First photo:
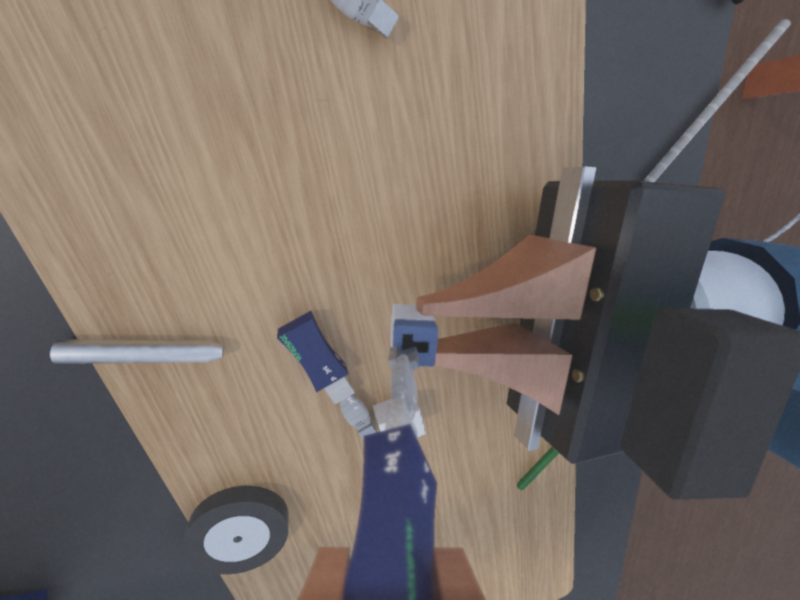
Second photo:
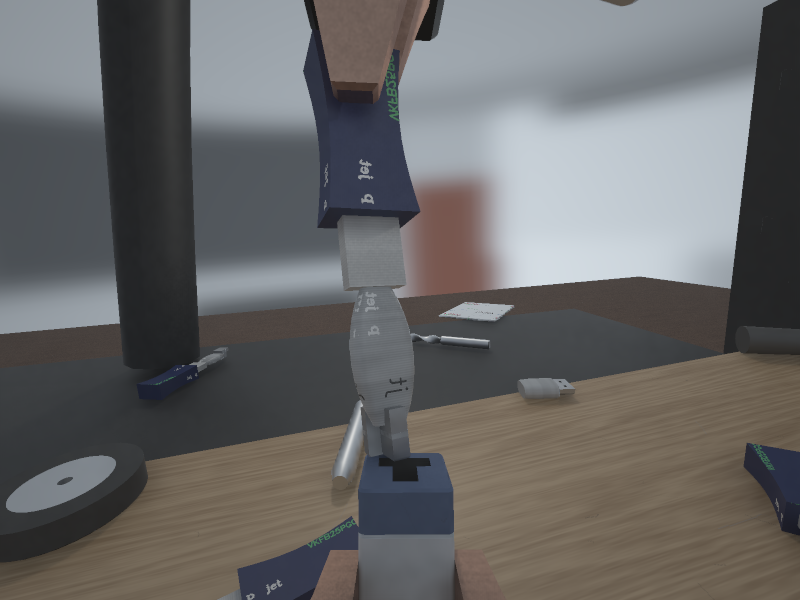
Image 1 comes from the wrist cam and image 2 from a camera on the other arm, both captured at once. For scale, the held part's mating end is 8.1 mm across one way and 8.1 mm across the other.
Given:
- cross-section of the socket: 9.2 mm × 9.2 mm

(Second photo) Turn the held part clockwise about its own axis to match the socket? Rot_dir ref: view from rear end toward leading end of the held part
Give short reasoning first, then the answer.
Across its leading end, its midline runs from (373, 459) to (412, 449)
Matched to the socket, that would run from (372, 456) to (414, 451)
So it's rolled about 24° anticlockwise
=> Yes
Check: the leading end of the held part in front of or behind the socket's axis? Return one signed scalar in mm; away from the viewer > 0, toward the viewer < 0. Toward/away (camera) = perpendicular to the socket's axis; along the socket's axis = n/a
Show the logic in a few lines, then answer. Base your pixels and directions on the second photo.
The second photo: leading end at (393, 454), socket at (404, 468)
The first photo: leading end at (405, 353), socket at (415, 347)
Let g be the gap along the axis, d the offset away from the second photo's camera, and s the offset to the right in the second photo
s ≈ -2.0 mm
In the second photo it looks 2.4 mm out along the axis: 0.92 g + 0.39 d + 0.01 s = 2.4
In the first photo it looks -3.6 mm across the axis (right is positive): -0.96 d + 0.28 s = -3.6
Solving: g = 1.3 mm, d = 3.2 mm
=> 3.2
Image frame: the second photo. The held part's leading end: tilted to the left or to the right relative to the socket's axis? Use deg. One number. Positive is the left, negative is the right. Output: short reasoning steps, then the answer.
Leading end at (393, 454)
50 mm back along its center line: (364, 192)
If it were straight, that would be at (391, 181)
The difference has a component of 27.3 px to the left
At about 5.19 px/mm, that's 27.3 / 5.19 = 5.3 mm
Its rear end leans asin(5.3 / 50) = 6° that way, so its leading end points to the right
=> -6
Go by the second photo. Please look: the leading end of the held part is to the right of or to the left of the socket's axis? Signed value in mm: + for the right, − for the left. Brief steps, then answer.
Leading end at (393, 454), socket at (404, 468)
Gap along the axis ≈ 1.2 mm
Pushed straight in, it lands at (393, 461)
Its miss has a component of 11.1 px to the left
Scale that way ≈ 5.68 px/mm
Offset = 11.1 / 5.68 = 2.0 mm
=> -2.0
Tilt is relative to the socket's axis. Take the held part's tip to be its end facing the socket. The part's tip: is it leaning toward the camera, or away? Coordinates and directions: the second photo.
toward
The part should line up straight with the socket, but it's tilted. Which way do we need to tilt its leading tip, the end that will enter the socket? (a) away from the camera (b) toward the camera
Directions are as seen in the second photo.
a
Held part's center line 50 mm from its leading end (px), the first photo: (400, 482)
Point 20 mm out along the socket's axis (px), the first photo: (421, 376)
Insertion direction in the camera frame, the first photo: [-0.04, -0.29, 0.96]
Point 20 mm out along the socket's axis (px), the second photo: (403, 351)
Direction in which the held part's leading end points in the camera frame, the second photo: [0.11, 0.99, -0.13]
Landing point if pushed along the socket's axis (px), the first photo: (405, 351)
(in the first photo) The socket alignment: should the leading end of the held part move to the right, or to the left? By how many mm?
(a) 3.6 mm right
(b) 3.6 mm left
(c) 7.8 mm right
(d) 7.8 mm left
a
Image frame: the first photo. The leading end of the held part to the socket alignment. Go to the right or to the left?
Right
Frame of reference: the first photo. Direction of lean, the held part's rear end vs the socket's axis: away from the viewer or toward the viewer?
Away
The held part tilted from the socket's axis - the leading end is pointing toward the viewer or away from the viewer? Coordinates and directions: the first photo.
Toward
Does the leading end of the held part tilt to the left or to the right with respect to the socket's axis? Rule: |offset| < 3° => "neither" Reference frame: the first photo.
Right
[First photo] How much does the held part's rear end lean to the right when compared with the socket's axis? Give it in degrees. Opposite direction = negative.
-6
